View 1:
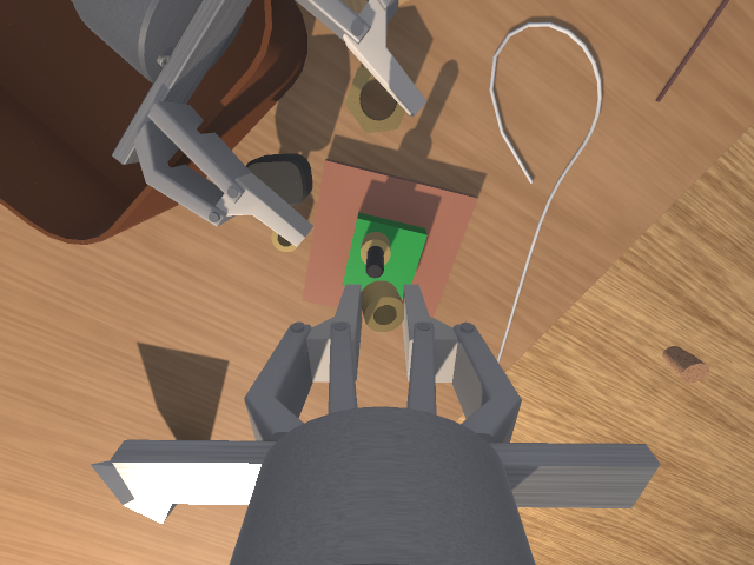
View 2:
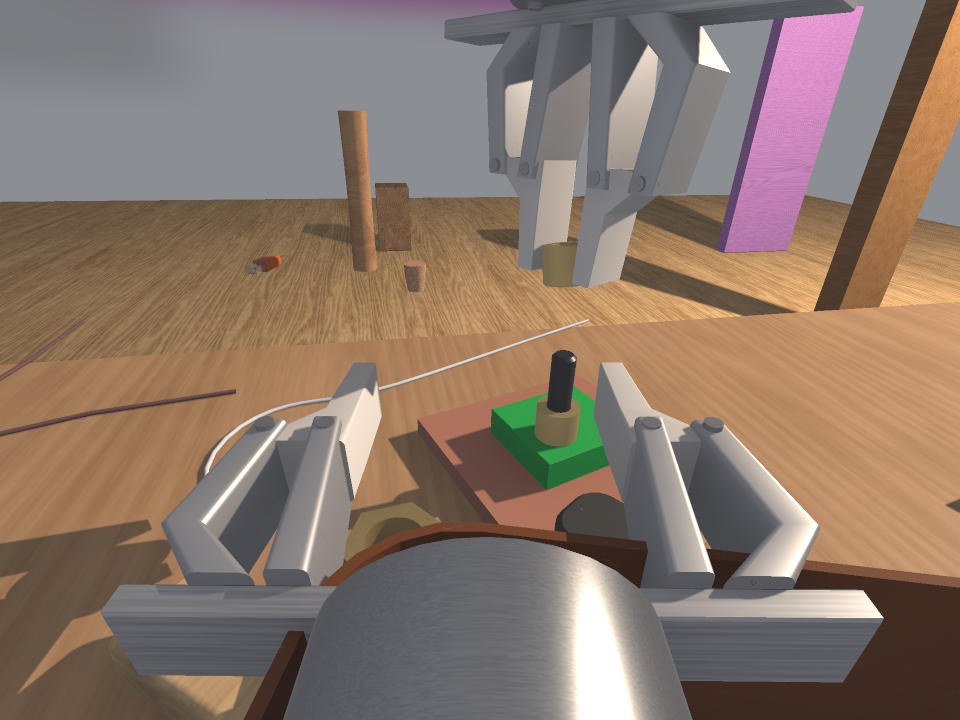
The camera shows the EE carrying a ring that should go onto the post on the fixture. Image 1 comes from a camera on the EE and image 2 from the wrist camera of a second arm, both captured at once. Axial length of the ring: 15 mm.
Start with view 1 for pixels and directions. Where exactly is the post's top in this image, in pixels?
[374, 271]

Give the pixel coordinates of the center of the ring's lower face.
[378, 297]

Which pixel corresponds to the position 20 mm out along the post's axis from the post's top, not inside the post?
[373, 288]

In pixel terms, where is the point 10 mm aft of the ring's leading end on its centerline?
[383, 309]

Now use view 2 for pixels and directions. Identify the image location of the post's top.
[564, 354]

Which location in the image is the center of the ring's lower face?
[567, 283]

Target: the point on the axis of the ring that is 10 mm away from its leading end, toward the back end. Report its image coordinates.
[566, 256]

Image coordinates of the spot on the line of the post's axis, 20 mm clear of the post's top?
[570, 307]

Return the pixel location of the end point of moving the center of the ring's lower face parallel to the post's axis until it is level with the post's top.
[559, 351]

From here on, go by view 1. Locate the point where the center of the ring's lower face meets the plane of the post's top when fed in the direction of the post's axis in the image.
[379, 271]

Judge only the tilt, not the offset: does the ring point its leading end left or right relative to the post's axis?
Left

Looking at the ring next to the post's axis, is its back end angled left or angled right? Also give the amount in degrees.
11.5° right

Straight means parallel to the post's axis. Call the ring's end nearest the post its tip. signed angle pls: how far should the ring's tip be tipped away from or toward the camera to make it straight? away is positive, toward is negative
+2.3°

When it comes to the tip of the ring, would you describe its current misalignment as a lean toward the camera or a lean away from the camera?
Toward
